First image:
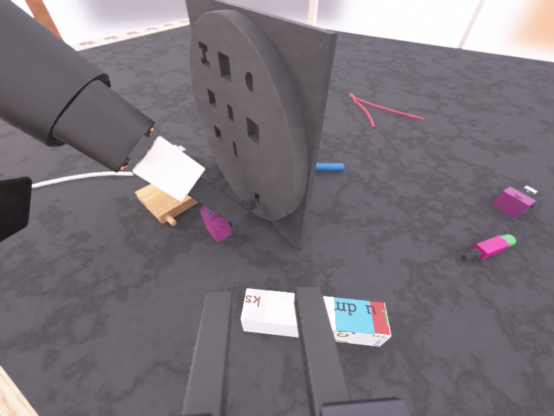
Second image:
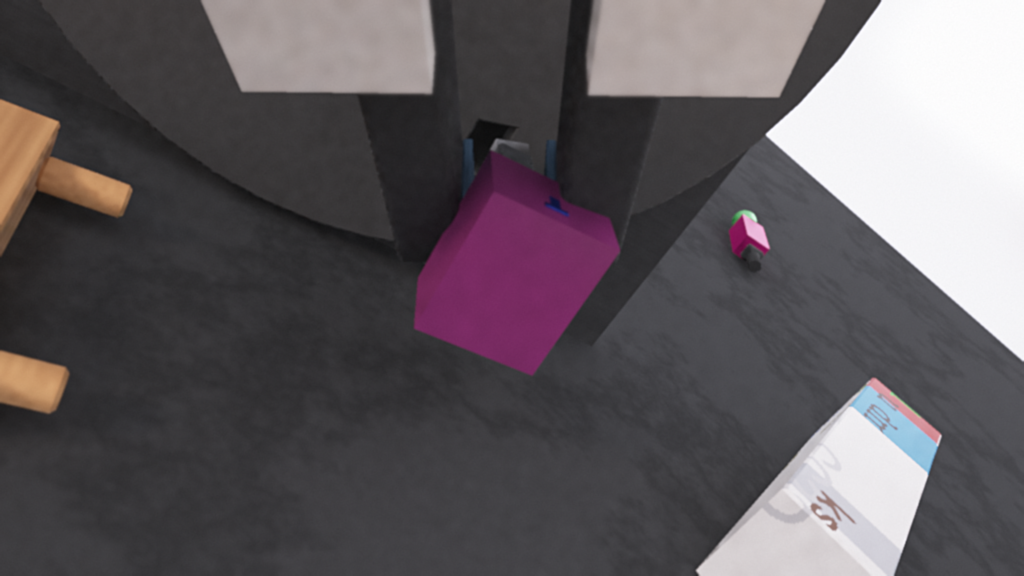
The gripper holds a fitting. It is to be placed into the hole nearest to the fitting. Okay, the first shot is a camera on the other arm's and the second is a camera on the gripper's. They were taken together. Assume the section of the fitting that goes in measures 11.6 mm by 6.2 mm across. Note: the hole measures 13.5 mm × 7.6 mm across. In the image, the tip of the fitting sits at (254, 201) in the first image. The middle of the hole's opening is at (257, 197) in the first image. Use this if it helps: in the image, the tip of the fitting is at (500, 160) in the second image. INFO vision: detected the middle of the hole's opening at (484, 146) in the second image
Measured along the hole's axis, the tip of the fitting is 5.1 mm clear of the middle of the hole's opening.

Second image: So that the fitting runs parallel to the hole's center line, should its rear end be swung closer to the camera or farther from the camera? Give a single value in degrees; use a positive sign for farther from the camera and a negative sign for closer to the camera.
-1.9
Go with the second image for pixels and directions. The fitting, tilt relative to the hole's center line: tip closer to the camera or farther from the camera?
Closer
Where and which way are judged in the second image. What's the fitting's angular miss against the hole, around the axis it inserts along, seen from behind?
2.8 degrees counterclockwise
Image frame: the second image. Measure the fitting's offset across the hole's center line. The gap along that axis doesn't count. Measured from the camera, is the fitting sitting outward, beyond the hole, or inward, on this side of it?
Outward
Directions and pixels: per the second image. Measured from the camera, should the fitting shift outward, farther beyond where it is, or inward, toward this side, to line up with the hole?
Inward
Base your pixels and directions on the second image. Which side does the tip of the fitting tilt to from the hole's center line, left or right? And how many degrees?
Left, 0.7 degrees
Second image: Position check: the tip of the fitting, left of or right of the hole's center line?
Right
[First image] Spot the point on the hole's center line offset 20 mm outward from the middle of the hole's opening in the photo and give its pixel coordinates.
(239, 206)
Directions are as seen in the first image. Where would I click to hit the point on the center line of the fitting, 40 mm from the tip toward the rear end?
(216, 221)
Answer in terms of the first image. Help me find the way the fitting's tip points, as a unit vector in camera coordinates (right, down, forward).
[0.79, -0.45, 0.41]
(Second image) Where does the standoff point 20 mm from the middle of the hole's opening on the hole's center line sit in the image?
(485, 186)
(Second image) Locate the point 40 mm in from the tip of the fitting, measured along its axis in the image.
(511, 262)
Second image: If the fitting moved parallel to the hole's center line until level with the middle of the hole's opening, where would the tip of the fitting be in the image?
(500, 150)
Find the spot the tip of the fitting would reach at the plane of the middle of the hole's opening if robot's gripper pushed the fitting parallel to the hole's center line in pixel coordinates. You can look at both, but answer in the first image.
(258, 199)
